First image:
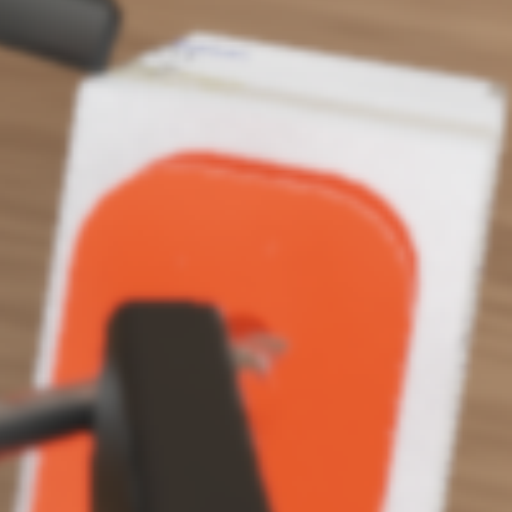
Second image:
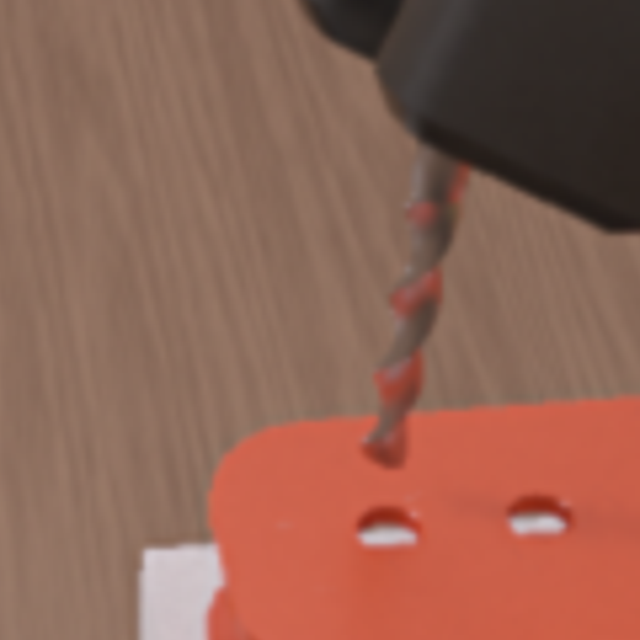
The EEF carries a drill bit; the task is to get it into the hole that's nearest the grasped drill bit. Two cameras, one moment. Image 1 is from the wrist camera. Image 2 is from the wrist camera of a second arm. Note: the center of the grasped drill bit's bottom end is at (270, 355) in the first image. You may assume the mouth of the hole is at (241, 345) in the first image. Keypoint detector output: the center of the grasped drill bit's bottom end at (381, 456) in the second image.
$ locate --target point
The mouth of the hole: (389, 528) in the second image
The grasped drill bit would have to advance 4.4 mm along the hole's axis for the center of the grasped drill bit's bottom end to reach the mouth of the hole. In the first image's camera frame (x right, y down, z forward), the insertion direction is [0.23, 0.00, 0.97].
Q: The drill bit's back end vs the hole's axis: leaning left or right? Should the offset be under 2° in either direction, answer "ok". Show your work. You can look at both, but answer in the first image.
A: Leading end at (270, 355)
30 mm back along its center line: (99, 402)
If it were straight, that would be at (219, 435)
The difference has a component of 122.7 px left
At about 17.29 px/mm, that's 122.7 / 17.29 = 7.1 mm
Its back end leans asin(7.1 / 30) = 14° that way, so its leading end points right
=> Left
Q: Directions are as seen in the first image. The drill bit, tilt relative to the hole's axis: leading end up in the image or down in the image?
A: Down
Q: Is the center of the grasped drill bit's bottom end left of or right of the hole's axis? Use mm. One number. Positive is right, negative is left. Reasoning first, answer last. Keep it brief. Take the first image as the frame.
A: Leading end at (270, 355), hole at (241, 345)
Gap along the axis ≈ 4.4 mm
Pushed straight in, it lands at (276, 345)
Its miss has a component of 35.2 px right
Scale that way ≈ 14.71 px/mm
Offset = 35.2 / 14.71 = 2.4 mm
=> +2.4
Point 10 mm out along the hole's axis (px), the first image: (225, 368)
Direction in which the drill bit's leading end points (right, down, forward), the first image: [0.45, 0.05, 0.89]
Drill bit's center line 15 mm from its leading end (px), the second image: (409, 322)
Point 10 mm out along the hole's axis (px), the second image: (403, 416)
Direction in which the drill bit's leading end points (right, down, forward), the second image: [-0.07, 0.50, 0.86]
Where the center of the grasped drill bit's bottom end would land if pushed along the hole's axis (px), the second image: (376, 504)
